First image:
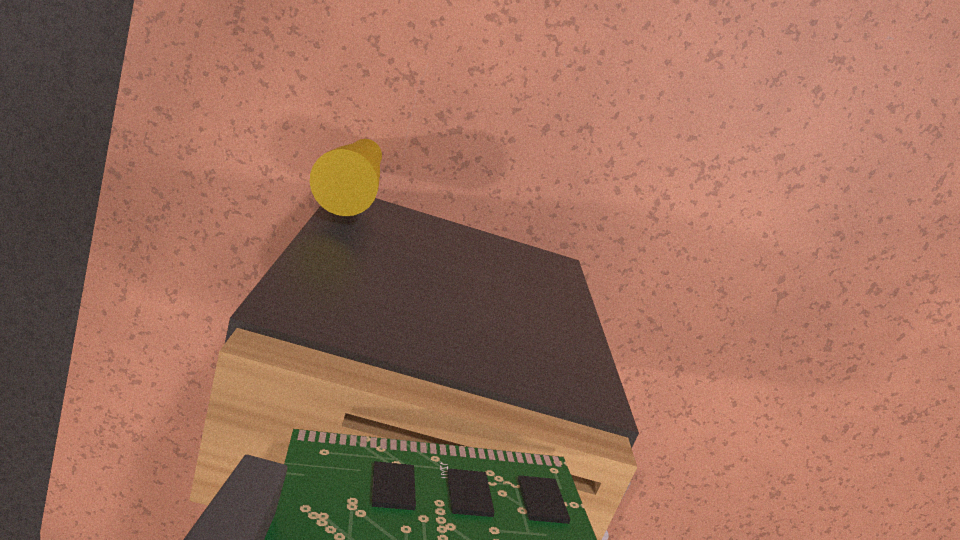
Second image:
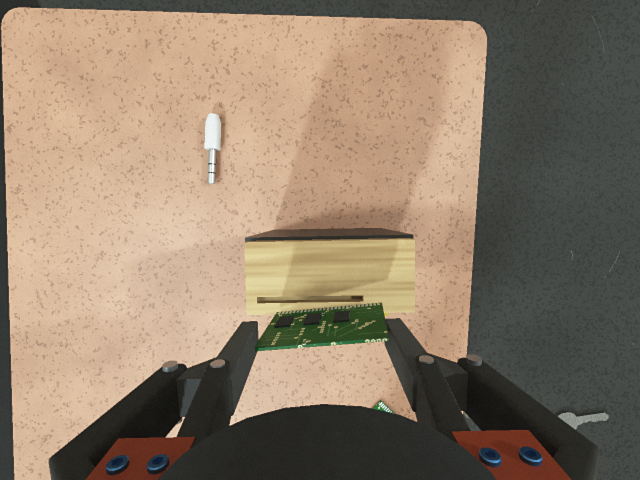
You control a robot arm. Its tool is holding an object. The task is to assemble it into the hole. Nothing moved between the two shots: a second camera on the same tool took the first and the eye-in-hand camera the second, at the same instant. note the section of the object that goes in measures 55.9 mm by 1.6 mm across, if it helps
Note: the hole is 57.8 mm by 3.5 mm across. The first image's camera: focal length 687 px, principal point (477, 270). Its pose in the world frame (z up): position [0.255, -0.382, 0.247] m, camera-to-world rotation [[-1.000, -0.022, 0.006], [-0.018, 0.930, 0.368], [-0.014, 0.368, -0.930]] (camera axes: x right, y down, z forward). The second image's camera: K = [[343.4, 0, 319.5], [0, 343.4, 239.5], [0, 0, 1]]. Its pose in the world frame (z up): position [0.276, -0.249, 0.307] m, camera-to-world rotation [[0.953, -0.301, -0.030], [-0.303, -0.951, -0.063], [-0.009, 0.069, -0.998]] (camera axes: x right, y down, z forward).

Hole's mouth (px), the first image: (473, 454)
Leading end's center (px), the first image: (432, 445)
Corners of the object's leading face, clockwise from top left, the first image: (297, 428), (559, 455), (558, 462), (296, 435)
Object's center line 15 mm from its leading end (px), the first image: (436, 491)
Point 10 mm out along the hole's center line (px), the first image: (472, 485)
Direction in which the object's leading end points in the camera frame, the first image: [-0.11, -0.32, 0.94]
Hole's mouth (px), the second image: (310, 299)
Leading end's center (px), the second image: (328, 308)
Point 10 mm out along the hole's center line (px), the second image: (309, 304)
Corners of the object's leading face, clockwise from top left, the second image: (278, 311), (380, 302), (380, 305), (278, 314)
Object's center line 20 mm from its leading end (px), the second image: (324, 323)
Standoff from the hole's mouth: 5.9 mm
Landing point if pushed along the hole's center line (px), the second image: (328, 305)
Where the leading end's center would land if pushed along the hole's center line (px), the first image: (434, 429)
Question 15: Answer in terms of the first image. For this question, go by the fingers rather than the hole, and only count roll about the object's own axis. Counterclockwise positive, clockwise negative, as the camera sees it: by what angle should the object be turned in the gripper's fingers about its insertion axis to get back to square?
-7°
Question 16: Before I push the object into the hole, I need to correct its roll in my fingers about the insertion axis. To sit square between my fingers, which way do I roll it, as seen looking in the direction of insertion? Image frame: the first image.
Clockwise
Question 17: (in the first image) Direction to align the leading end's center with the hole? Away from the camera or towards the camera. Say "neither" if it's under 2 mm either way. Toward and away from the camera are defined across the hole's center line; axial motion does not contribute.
Away
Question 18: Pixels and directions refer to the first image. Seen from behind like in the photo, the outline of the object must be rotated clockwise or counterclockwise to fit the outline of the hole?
clockwise
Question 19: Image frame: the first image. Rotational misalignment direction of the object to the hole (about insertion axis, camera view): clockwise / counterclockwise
counterclockwise
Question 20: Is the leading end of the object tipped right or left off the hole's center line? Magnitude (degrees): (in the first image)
7 degrees left
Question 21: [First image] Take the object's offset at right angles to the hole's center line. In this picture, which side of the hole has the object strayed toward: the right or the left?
It has strayed toward the left.
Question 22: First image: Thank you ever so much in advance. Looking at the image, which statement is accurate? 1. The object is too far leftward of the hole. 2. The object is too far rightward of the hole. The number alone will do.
1
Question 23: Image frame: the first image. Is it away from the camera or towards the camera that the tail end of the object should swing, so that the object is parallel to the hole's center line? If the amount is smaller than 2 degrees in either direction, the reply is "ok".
Away
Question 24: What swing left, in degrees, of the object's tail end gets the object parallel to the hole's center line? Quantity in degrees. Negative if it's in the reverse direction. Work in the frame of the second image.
-6
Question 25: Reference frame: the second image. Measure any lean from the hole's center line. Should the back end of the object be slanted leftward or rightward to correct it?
It should be slanted rightward.
